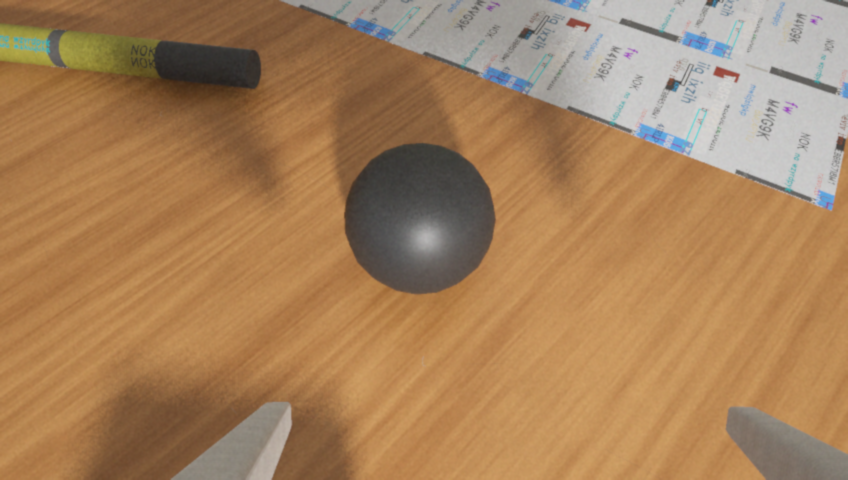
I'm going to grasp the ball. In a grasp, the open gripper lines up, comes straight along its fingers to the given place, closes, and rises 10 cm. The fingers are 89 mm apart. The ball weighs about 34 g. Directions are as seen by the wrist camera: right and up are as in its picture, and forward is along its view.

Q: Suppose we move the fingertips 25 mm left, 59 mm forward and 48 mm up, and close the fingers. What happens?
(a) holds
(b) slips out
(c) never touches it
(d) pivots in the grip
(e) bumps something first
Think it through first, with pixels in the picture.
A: Open fingertips: (255, 200) and (542, 203)
Their height above the table: 30 mm
Way in: clear.
The fingers overlap it by 20 mm from their tips.
Width at the pads: 45 mm
Once gripped, the pads press on it about 15° from head-on.
Weight: about 34 g
Center of mass: (419, 218)
The pads can hold that.
Answer: a

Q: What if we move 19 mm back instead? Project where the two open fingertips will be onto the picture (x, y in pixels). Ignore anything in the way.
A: (264, 450) and (787, 455)

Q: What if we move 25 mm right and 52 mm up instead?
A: (411, 158) and (847, 163)

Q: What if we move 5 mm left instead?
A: (266, 415) and (702, 419)

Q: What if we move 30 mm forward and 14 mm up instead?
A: (318, 324) and (663, 328)

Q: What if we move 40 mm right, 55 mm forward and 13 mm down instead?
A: (467, 400) and (761, 403)

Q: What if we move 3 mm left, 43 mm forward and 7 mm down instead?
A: (315, 392) and (631, 395)

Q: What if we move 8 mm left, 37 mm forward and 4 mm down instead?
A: (294, 385) and (623, 389)
